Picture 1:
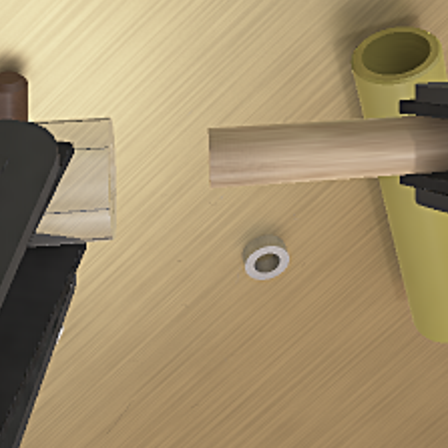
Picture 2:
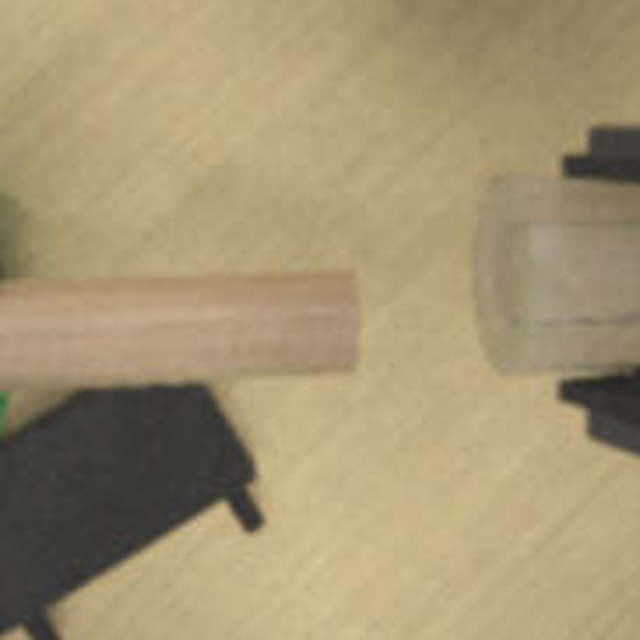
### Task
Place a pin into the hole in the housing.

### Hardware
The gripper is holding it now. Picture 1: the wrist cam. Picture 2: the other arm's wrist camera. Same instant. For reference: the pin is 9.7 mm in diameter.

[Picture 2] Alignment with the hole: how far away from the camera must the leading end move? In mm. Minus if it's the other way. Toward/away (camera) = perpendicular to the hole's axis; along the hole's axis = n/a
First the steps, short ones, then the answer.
Picture 2: leading end at (349, 321), hole at (500, 275)
Picture 1: leading end at (208, 158), hole at (112, 178)
Let g be the gap along the axis, d the offset away from picture 2's camera, and s the offset downward in picture 2
s ≈ 4.0 mm
In picture 2 it looks 14.4 mm out along the axis: 0.95 g + 0.31 d = 14.4
In picture 1 it looks -2.1 mm across the axis (down is positive): -0.81 d - 0.59 s = -2.1
Solving: g = 15.3 mm, d = -0.3 mm
Final answer: 0.3

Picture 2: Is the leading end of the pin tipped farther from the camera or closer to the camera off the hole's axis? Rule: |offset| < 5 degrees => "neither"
neither

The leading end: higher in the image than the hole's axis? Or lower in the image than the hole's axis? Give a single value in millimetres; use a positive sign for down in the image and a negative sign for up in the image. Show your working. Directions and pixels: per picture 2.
Leading end at (349, 321), hole at (500, 275)
Gap along the axis ≈ 15.3 mm
Pushed straight in, it lands at (502, 315)
Its miss has a component of 40.6 px down in the image
Scale that way ≈ 10.27 px/mm
Offset = 40.6 / 10.27 = 4.0 mm
Final answer: 4.0

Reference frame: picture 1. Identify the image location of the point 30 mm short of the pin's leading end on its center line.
(390, 146)

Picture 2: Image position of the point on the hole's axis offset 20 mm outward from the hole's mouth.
(299, 281)

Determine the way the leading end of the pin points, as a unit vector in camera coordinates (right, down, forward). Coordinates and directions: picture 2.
[0.94, 0.01, 0.33]

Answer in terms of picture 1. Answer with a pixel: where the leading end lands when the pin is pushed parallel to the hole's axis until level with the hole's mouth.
(110, 164)
